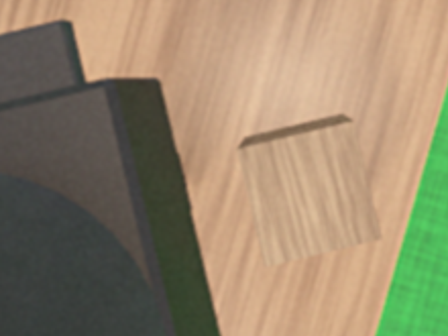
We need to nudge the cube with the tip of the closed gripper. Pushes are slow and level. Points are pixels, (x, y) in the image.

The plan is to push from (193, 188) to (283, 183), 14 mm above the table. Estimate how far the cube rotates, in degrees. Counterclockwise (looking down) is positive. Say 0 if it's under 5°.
0
